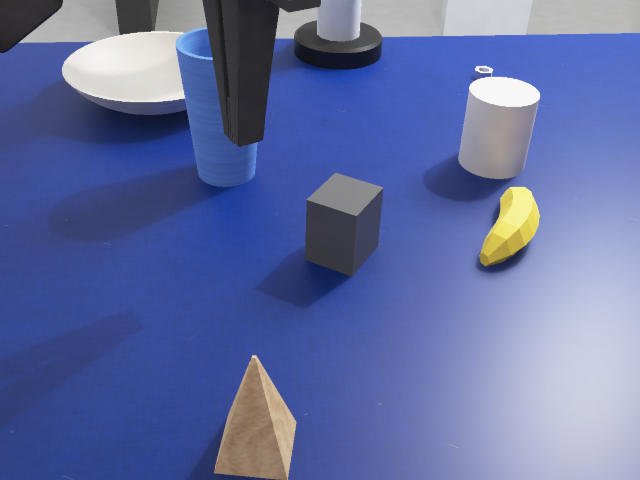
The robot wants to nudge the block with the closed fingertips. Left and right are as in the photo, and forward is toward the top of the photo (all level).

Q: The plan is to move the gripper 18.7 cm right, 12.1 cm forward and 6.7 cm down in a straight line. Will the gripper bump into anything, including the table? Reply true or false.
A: true
